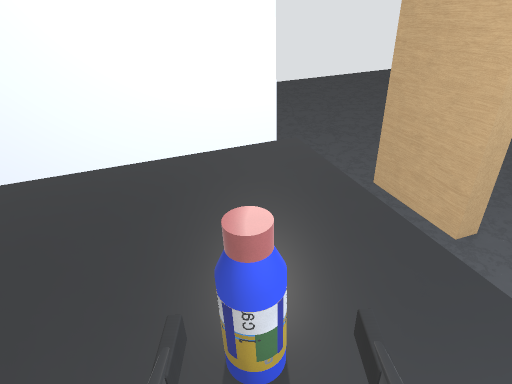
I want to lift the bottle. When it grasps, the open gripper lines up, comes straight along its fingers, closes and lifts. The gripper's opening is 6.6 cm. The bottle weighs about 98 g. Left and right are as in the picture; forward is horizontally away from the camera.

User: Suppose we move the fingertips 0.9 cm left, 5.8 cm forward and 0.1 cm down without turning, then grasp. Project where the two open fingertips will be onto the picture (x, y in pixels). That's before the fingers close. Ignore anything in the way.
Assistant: [189, 237] and [310, 233]

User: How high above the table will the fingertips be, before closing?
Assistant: 10.6 cm

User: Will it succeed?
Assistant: Yes
